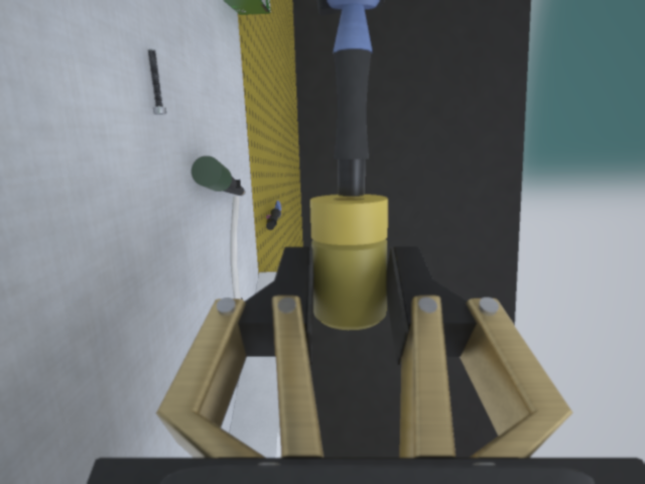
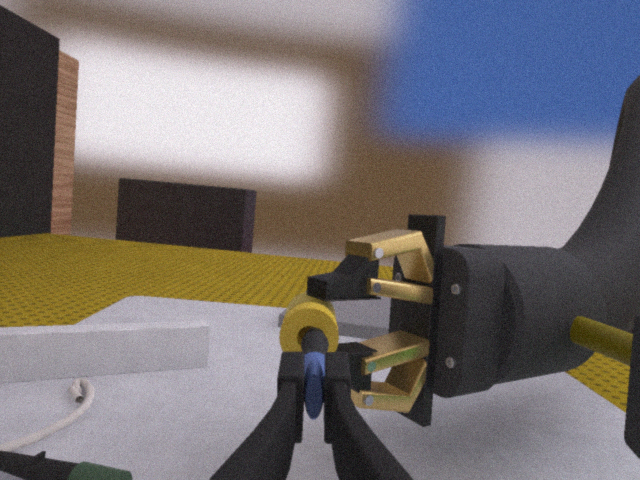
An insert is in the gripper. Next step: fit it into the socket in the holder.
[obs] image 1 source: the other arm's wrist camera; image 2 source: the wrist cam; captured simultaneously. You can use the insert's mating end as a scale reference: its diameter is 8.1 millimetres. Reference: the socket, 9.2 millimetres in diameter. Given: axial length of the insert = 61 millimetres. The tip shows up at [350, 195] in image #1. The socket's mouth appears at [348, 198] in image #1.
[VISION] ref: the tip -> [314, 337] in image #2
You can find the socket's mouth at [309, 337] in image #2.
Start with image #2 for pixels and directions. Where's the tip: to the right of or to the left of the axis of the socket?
Right
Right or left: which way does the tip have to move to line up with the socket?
Left
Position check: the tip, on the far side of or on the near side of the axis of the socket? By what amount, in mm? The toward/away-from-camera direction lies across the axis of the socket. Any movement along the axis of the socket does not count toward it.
Near side, 0.5 mm
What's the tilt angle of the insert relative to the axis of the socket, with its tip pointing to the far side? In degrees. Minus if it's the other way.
1
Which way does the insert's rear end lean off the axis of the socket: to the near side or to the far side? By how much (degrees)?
Near side, 1°
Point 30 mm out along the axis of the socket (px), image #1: [347, 93]
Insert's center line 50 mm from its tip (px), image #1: [353, 7]
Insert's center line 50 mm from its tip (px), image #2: [314, 381]
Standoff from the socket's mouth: 1.3 mm
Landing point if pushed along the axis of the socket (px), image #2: [315, 336]
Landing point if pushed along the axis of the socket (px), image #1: [351, 199]
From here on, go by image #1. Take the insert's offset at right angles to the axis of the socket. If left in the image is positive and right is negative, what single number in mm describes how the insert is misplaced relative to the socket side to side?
-0.7 mm
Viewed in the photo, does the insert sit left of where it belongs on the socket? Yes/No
No
